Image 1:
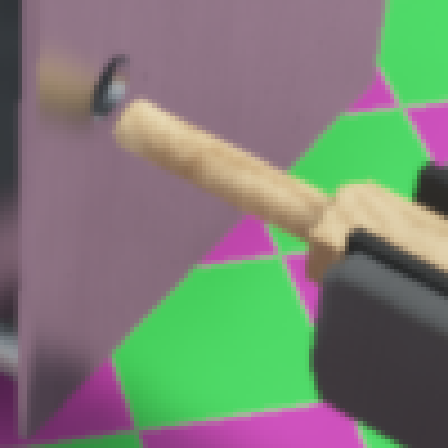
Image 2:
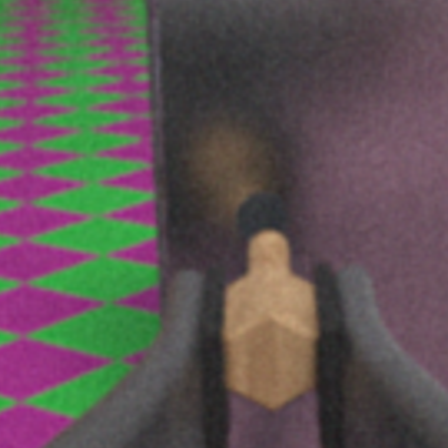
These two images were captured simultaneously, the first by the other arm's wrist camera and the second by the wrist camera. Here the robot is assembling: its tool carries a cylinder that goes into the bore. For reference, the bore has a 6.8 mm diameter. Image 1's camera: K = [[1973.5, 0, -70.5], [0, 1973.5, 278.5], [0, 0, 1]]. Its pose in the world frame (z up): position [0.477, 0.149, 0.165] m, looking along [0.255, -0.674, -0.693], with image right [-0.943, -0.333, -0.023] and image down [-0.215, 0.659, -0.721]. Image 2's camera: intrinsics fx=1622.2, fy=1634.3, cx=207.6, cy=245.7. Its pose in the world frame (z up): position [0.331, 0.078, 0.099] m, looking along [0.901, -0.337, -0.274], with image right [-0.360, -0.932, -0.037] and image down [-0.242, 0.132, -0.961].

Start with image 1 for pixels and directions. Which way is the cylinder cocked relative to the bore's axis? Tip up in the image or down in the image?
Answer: Up
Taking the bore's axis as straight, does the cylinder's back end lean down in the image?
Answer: Yes
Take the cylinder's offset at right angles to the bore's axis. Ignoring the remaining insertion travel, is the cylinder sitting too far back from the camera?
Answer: Yes.
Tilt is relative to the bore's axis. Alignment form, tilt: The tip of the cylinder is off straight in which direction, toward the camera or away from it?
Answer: The tip is off straight by 3° away from the camera.
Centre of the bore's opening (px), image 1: (110, 87)
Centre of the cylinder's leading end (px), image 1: (128, 121)
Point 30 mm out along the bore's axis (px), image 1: (389, 210)
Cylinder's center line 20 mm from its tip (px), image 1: (299, 210)
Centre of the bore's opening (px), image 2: (262, 217)
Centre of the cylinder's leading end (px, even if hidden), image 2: (268, 250)
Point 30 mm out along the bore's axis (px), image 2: (285, 289)
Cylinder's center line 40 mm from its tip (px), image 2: (271, 358)
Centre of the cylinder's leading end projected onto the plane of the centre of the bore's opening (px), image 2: (267, 246)
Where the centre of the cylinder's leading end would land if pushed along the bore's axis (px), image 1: (112, 114)
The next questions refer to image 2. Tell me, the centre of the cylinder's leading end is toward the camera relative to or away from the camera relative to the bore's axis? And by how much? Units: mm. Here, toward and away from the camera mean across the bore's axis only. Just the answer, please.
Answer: Away, 3.7 mm
